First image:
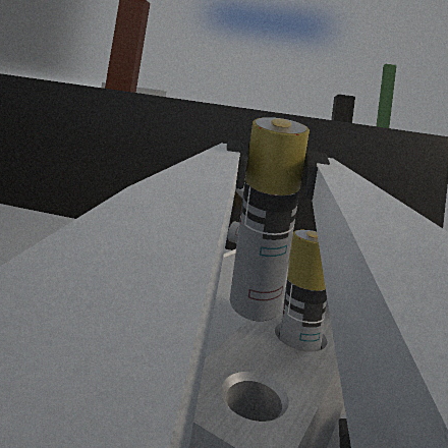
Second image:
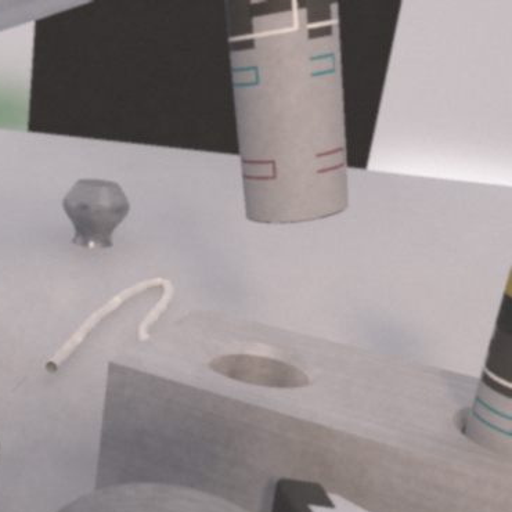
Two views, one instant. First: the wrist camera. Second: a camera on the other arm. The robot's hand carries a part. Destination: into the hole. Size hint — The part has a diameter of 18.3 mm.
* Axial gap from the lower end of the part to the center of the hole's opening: 28.9 mm
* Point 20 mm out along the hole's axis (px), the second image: (278, 263)
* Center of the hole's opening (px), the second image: (260, 363)
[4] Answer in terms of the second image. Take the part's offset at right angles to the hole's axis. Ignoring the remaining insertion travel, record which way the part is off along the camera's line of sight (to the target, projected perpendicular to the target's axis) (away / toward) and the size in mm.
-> Away, 4.3 mm
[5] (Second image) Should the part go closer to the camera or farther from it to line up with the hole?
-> Closer
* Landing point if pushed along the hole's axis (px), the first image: (243, 387)
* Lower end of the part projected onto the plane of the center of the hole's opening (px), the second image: (270, 357)
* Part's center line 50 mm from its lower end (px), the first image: (274, 168)
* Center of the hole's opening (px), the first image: (254, 394)
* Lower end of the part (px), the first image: (255, 301)
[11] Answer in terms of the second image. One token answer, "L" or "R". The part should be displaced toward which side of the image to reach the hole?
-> L
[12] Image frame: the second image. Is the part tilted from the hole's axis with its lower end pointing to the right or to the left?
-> Right
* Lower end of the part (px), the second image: (296, 212)
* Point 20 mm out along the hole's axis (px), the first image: (262, 333)
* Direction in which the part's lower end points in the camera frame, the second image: [0.16, 0.94, 0.31]
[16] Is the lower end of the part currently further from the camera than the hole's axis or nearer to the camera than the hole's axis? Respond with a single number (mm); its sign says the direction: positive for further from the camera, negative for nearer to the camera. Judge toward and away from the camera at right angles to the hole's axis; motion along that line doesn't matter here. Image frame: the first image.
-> 2.1
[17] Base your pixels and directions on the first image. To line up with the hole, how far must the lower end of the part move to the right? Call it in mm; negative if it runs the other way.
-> 4.0
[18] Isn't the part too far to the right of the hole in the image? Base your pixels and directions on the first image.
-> No
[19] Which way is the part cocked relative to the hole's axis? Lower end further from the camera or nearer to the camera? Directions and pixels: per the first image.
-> Further
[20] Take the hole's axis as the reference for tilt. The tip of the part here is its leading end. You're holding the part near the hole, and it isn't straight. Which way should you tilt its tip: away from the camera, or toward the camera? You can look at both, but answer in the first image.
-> toward
